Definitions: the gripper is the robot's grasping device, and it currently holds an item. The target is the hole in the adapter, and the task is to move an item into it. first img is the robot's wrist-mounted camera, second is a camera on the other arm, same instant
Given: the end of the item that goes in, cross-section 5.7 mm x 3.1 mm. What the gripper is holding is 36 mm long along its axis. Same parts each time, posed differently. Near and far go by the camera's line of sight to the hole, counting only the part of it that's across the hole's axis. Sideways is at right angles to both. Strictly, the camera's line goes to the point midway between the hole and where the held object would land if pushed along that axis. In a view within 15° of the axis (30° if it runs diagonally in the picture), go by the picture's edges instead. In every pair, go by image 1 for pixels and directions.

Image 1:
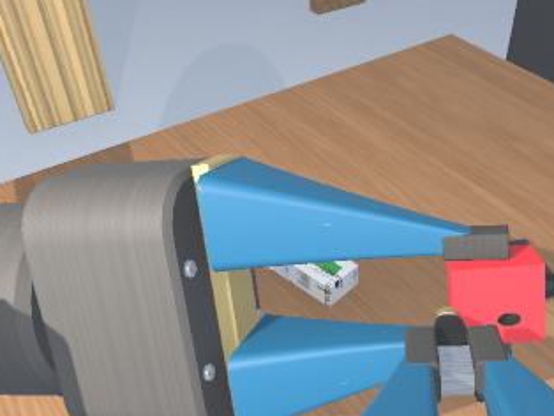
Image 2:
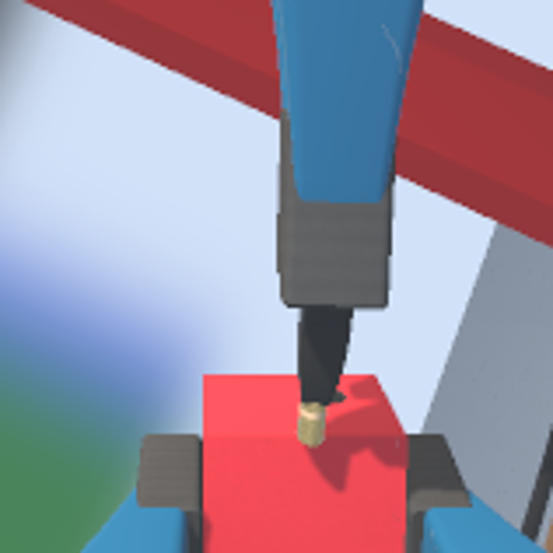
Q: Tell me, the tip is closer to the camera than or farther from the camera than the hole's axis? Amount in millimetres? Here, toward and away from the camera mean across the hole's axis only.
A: 8 mm closer

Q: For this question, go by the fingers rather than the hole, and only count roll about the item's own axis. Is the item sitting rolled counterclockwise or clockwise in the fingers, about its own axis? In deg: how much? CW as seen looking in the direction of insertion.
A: 0 deg
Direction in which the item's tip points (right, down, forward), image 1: [0.02, -0.40, 0.91]

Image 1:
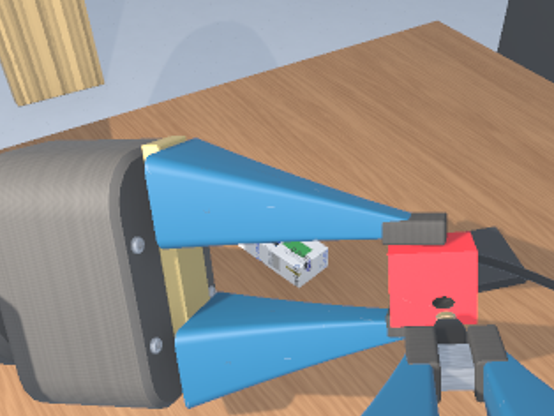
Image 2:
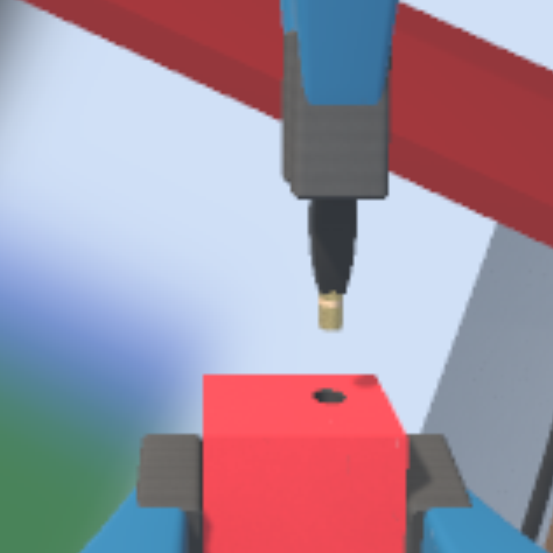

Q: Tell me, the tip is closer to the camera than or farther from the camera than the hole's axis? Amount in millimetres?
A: 0 mm

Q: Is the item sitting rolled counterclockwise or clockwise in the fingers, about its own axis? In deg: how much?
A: 0 deg
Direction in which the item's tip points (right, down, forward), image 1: [0.01, -0.33, 0.95]

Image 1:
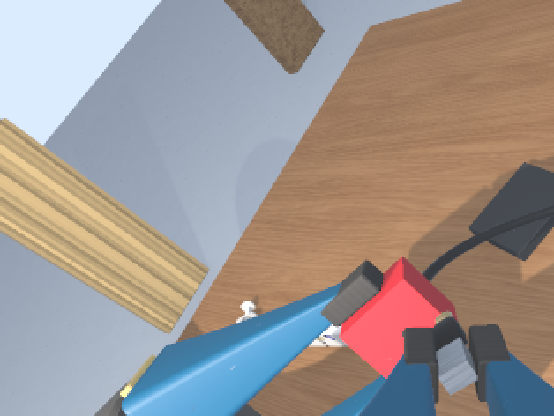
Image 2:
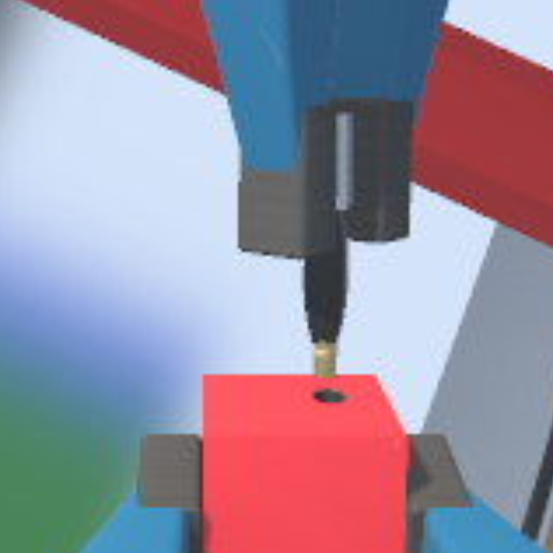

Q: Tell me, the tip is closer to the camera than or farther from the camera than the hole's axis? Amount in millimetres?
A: 6 mm closer

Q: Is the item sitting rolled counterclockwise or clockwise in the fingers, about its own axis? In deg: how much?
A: 31 deg counterclockwise
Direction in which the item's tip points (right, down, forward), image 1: [-0.02, -0.30, 0.95]

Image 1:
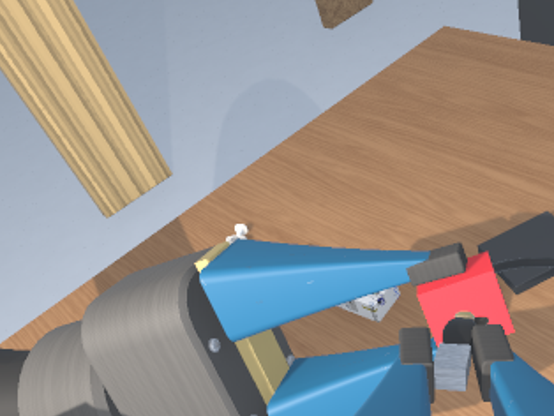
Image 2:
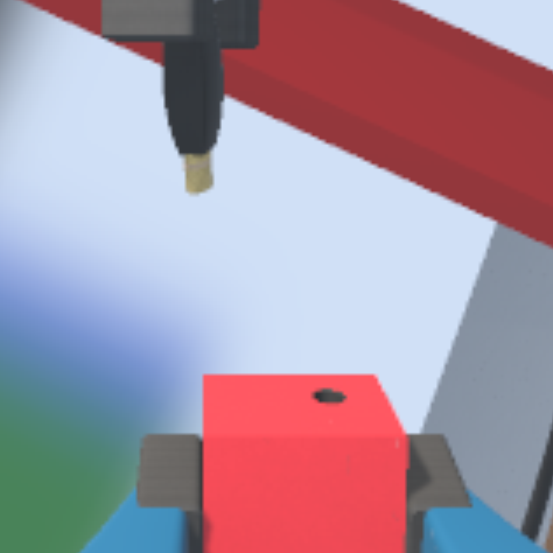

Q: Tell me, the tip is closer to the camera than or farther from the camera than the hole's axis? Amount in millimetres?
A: 16 mm closer

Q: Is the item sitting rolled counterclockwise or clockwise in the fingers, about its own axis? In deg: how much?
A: 0 deg
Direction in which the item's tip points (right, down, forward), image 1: [0.22, -0.33, 0.92]

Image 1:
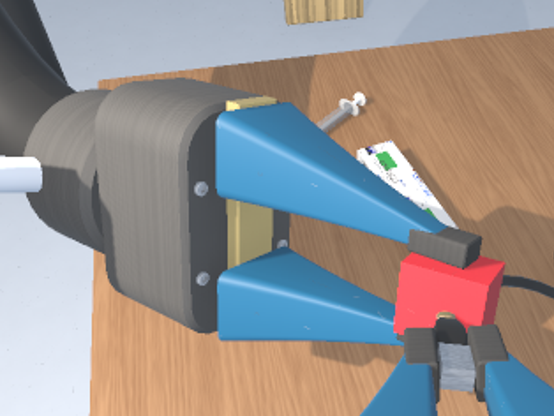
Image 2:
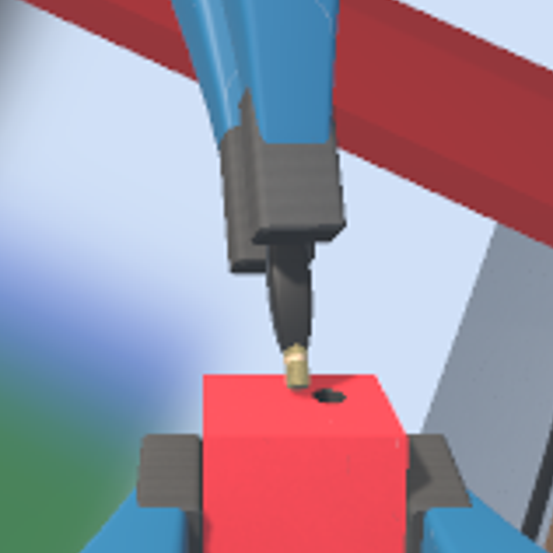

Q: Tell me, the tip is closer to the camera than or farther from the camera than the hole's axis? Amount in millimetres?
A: 4 mm closer

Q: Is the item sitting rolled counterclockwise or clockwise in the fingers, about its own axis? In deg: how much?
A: 8 deg clockwise
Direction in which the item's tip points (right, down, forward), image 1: [0.01, -0.33, 0.95]
